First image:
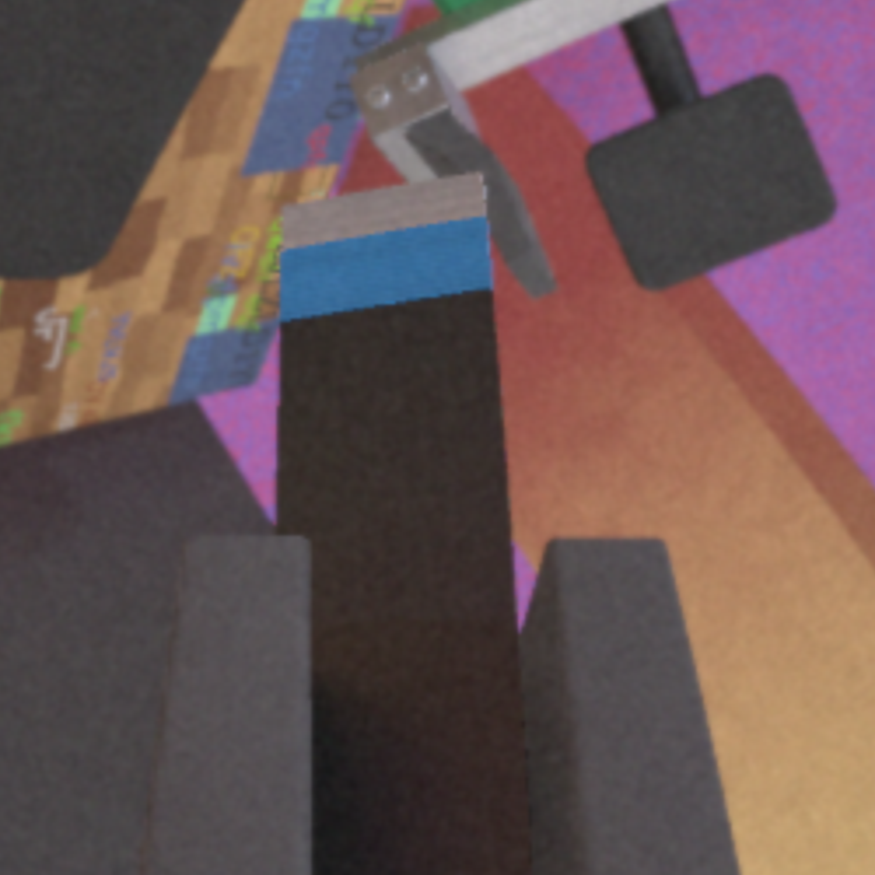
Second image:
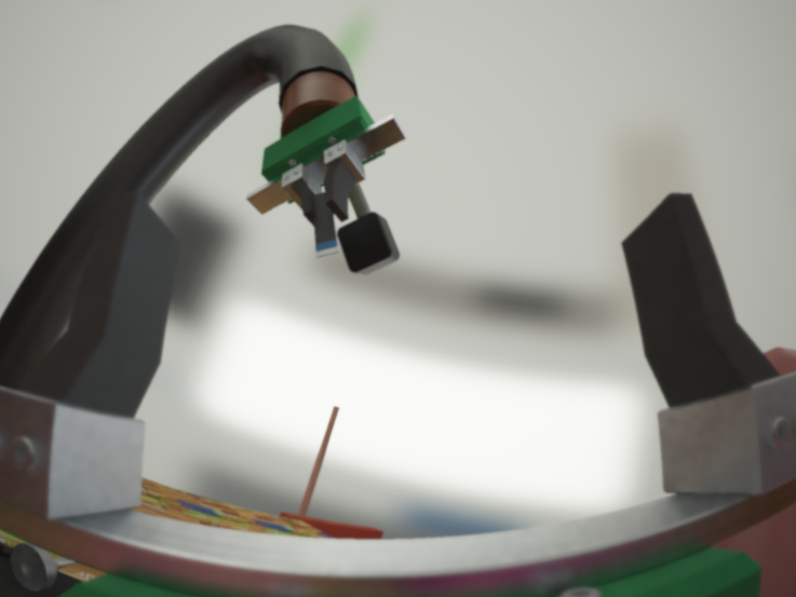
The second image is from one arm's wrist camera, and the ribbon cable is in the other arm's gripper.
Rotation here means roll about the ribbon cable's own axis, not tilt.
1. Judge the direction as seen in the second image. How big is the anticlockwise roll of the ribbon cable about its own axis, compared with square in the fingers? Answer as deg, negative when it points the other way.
-16
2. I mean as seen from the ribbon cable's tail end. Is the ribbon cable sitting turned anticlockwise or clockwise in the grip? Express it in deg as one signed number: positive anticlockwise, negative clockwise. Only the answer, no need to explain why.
16
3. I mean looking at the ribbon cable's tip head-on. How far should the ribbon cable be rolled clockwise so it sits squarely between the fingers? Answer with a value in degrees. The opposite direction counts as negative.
-16
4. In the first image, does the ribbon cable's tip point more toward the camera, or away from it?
away
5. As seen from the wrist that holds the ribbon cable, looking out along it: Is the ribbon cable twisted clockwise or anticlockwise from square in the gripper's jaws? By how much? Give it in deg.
16° anticlockwise
